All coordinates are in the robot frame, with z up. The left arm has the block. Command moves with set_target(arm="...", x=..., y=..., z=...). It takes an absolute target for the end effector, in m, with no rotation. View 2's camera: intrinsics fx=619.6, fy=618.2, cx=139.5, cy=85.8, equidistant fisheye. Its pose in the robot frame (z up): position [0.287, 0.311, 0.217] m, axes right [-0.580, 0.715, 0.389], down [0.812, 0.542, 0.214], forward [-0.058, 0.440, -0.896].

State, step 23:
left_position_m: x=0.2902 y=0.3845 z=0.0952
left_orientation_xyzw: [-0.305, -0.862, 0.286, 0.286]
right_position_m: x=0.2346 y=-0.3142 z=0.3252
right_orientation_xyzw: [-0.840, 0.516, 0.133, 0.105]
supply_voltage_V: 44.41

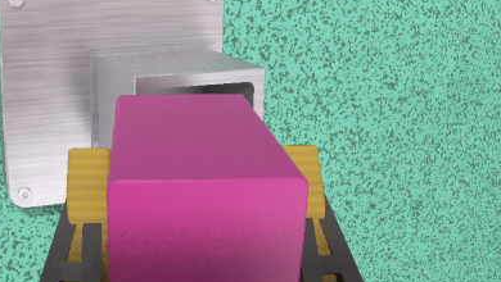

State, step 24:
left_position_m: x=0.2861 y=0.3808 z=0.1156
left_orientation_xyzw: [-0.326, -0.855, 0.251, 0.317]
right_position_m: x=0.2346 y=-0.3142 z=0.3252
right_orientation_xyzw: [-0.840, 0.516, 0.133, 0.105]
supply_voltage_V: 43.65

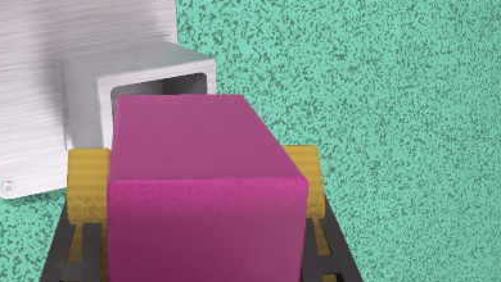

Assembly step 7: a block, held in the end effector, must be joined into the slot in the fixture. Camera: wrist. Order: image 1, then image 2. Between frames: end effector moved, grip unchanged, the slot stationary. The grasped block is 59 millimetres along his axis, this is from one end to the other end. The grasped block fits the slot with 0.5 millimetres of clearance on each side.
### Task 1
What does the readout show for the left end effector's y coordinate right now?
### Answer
0.3808 m

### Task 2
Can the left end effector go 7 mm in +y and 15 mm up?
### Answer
set_target(arm="left", x=0.2861, y=0.3878, z=0.1306)
